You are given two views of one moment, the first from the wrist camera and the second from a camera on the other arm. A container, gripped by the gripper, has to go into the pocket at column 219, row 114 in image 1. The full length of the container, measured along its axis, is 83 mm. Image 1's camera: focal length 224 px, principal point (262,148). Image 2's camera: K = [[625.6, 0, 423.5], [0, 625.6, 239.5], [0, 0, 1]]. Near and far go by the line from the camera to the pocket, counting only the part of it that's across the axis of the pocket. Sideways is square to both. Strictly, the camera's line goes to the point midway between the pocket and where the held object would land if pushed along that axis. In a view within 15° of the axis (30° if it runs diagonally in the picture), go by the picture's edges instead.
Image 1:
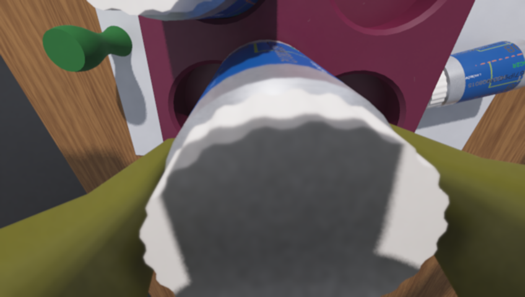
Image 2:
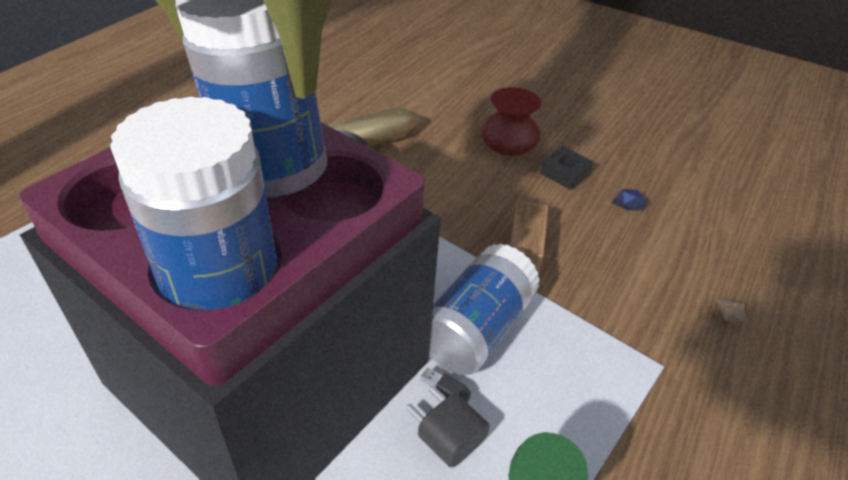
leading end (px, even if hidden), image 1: (265,95)
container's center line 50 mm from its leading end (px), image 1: (275,149)
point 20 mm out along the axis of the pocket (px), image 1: (209,131)
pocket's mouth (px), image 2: (331,183)
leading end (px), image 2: (276,169)
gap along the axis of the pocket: 4 mm
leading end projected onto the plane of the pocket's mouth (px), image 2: (277,175)
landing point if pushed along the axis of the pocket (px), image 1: (265,93)

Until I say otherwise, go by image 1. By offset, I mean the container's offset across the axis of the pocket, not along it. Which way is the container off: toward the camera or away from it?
Toward the camera, 20 mm.

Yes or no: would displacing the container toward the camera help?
No

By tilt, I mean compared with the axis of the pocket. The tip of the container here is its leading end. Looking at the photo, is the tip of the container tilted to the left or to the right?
To the left.

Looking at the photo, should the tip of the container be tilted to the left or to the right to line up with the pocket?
To the right.

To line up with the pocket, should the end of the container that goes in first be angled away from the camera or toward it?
toward

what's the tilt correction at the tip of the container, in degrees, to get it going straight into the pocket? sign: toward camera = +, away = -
+3°

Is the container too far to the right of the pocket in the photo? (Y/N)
Y

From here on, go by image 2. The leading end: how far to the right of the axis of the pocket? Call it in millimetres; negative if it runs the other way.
-25

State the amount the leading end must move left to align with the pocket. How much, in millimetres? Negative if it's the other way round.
-25
